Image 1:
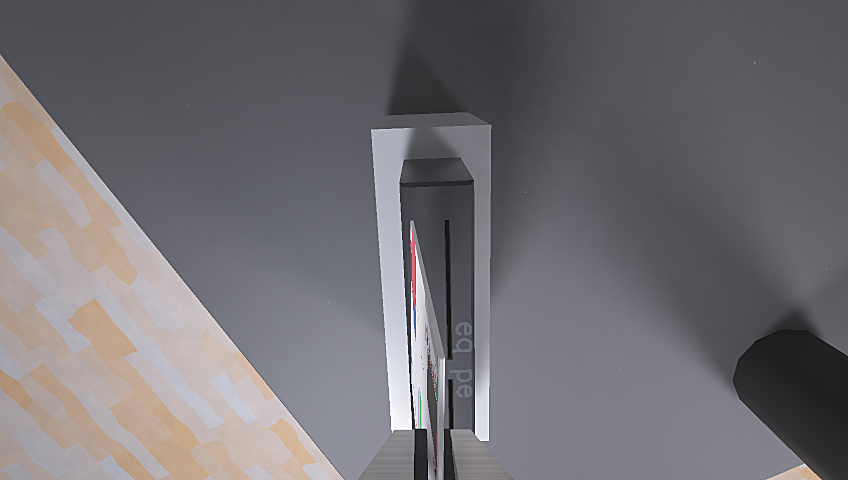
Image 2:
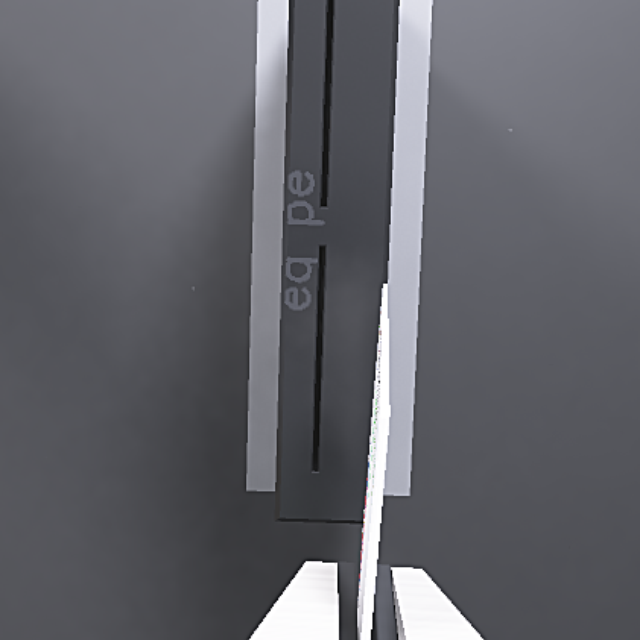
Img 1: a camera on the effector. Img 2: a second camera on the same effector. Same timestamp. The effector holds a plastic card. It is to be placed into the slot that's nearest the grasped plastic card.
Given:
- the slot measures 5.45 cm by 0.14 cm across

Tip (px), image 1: [412, 304]
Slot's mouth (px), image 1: [448, 293]
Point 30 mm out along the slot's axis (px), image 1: [454, 333]
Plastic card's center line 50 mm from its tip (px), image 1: [423, 390]
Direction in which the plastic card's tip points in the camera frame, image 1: [-0.06, -0.26, 0.96]
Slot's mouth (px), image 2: [318, 360]
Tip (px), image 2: [374, 410]
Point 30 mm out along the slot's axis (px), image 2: [314, 389]
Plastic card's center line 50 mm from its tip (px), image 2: [369, 517]
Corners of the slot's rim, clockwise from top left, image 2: [319, 250], [325, 250], [318, 468], [312, 468]
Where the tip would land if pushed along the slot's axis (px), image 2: [370, 387]
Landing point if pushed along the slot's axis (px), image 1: [412, 278]
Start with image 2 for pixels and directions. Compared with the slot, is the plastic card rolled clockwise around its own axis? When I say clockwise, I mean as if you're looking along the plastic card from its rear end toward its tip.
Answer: Yes
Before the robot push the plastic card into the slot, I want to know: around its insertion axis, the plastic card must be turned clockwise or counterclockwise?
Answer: Counterclockwise
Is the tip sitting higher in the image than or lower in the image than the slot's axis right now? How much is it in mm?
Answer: Lower, 6.5 mm
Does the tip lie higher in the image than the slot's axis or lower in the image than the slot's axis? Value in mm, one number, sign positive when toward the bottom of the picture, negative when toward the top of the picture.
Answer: 6.5
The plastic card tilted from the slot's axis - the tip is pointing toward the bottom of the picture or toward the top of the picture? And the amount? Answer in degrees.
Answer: Up, 3°
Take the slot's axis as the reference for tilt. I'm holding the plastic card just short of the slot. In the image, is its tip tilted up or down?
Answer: Up
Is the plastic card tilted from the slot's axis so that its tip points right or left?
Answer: Right
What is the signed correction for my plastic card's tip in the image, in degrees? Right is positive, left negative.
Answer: -3°
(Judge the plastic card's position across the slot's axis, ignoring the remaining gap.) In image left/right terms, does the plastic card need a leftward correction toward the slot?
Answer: Yes
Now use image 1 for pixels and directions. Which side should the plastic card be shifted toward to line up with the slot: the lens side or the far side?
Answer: the far side
